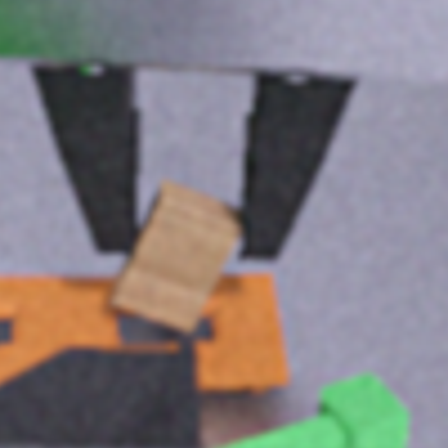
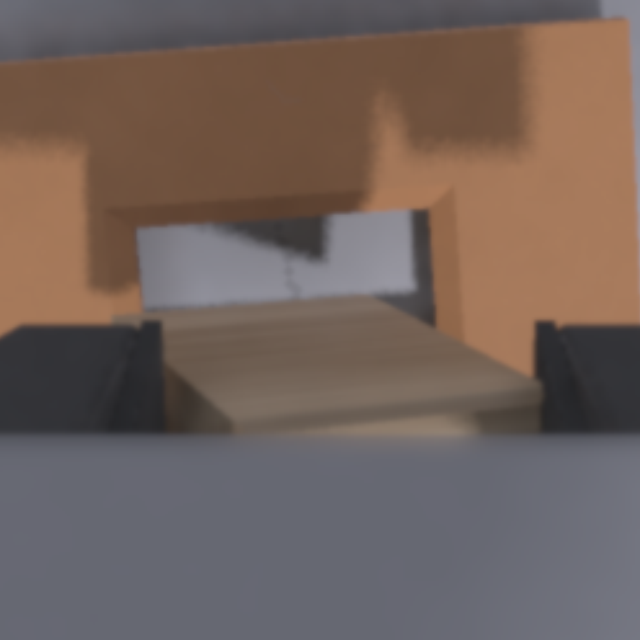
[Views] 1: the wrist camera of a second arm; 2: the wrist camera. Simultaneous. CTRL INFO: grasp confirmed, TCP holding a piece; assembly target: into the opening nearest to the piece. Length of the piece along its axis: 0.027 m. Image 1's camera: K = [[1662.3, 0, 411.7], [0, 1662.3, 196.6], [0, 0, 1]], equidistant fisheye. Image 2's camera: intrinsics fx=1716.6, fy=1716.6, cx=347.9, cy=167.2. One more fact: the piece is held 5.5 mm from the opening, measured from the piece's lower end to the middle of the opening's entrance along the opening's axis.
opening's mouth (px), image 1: (165, 322)
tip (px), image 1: (151, 307)
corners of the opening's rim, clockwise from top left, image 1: (116, 306), (212, 305), (215, 338), (117, 339)
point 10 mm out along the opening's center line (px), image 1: (166, 282)
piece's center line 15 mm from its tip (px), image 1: (180, 249)
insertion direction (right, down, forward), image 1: [-0.09, 0.86, 0.51]
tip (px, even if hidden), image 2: (240, 369)
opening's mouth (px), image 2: (286, 307)
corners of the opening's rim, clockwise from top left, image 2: (130, 232), (429, 211), (441, 381), (147, 402)
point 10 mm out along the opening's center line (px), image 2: (279, 347)
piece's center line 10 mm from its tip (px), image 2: (291, 408)
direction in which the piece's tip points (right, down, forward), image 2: [-0.36, -0.12, 0.93]
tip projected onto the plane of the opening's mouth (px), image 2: (246, 346)
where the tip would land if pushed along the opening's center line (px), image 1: (151, 329)
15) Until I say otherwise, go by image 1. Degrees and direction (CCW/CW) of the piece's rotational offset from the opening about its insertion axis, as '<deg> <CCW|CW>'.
4.2 CW
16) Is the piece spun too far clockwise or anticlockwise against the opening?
clockwise
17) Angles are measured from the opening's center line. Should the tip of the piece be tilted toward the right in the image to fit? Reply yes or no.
yes
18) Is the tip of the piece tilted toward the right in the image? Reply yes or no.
no
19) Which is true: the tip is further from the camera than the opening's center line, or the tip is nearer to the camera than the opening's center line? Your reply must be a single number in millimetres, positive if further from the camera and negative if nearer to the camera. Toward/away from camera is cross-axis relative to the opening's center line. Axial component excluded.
-2.6
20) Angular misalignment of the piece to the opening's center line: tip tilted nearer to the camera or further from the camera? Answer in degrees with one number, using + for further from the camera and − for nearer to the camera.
-1.3
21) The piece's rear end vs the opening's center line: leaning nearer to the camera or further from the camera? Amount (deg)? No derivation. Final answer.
1.3° further
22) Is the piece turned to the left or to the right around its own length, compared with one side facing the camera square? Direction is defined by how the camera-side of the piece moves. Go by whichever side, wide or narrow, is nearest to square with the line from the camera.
right
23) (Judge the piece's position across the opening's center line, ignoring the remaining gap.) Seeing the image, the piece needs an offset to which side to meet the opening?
The right
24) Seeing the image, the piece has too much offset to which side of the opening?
The left
